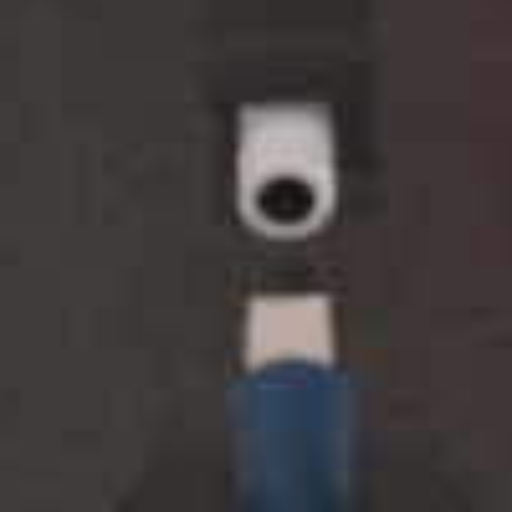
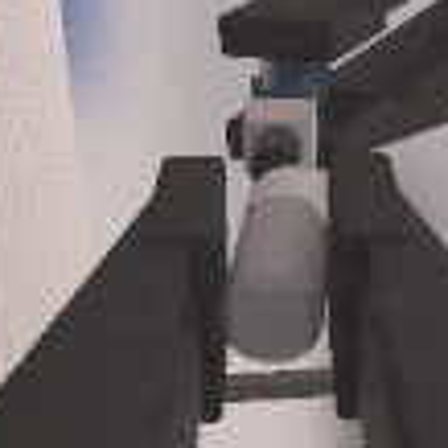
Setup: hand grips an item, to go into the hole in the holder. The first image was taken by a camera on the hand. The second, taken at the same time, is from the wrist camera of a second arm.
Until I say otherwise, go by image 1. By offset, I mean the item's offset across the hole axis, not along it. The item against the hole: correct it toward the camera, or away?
toward the camera
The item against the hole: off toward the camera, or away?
away
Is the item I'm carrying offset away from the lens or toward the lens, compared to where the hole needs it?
It's offset away from the lens.
